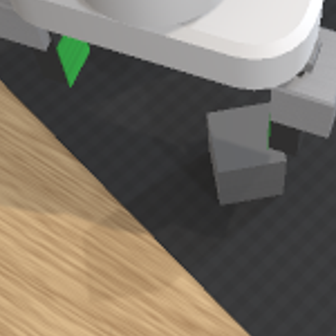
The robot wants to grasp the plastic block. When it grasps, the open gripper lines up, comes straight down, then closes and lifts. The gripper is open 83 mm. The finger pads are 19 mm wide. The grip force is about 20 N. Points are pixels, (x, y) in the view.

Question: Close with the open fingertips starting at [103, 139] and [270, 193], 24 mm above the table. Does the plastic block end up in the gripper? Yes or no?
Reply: No
